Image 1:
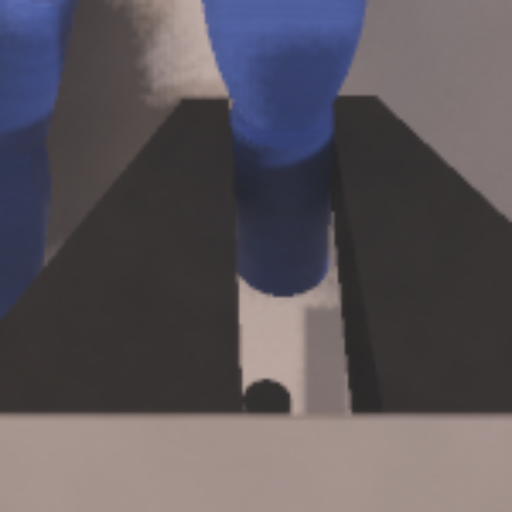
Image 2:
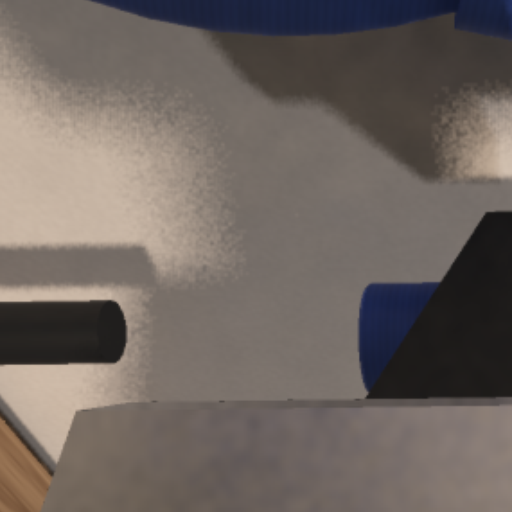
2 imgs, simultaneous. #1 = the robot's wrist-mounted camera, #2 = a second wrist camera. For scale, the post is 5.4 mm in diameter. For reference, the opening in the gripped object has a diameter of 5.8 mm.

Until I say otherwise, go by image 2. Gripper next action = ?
Shift the gripped object 1.0 mm toward the top of the picture and 1.2 mm nearer to the camera. Then slide it straight on.
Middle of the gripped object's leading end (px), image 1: (281, 261)
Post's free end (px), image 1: (266, 399)
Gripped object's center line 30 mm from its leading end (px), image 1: (282, 27)
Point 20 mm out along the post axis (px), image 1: (266, 271)
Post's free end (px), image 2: (112, 331)
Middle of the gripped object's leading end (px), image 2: (369, 339)
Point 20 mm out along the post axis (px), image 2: (348, 328)
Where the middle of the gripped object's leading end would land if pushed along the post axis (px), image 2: (119, 343)
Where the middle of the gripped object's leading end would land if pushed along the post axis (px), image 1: (281, 400)
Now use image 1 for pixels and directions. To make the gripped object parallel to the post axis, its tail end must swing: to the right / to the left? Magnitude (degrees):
0°
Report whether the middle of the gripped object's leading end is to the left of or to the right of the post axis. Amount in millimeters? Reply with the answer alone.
Right, 1.5 mm
